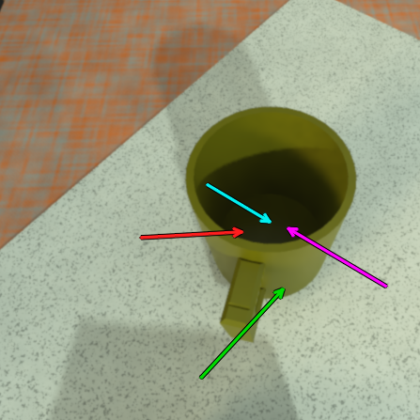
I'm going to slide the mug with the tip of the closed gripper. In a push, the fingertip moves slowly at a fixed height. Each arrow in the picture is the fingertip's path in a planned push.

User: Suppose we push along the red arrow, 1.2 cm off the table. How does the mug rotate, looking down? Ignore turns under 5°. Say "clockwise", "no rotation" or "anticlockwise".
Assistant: clockwise

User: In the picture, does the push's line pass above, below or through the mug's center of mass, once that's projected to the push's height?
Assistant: Above it

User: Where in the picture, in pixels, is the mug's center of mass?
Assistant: (267, 228)

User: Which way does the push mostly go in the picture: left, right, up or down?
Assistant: right

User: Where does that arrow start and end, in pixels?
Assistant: From (141, 237) to (241, 231)
